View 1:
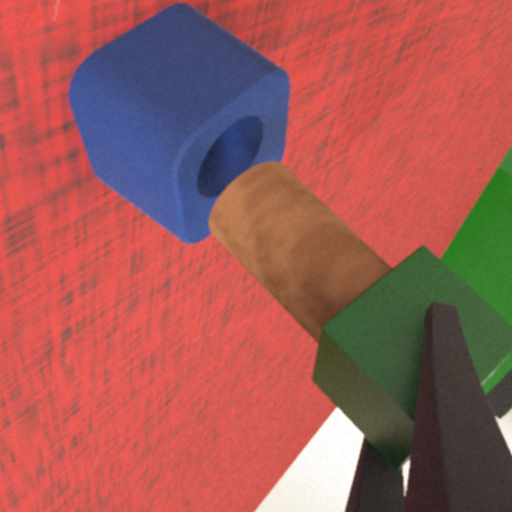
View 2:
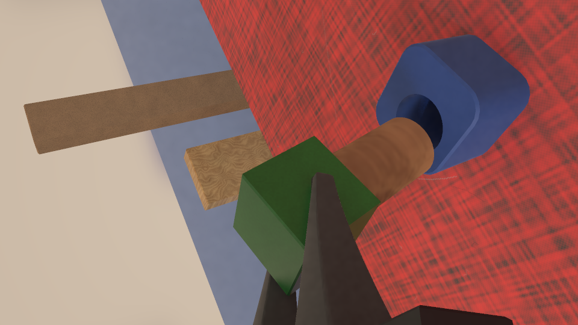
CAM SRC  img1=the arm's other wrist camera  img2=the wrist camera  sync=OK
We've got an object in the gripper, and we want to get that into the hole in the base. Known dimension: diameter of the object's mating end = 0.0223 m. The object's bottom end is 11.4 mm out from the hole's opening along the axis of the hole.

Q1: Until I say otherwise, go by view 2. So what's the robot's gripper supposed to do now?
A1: Tilt the object's tail end 10° up in the image and 3° away from the camera, pivoting on its tip. Shift the object 0.007 m up in the image and 0.003 m away from the camera. Then slide it straight in.
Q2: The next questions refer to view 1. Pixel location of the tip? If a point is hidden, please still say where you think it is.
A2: [250, 200]
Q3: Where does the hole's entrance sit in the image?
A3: [231, 157]
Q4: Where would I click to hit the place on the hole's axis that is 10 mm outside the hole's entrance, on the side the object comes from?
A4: [265, 182]
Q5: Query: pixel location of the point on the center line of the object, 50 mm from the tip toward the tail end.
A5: [407, 357]
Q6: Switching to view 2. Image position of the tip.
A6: [406, 146]
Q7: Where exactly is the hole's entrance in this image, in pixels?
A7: [418, 123]
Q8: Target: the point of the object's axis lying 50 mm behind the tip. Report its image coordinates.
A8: [303, 213]
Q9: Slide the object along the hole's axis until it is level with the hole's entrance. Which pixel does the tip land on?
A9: [428, 139]
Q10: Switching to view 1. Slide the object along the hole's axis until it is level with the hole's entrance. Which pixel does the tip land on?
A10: [210, 172]
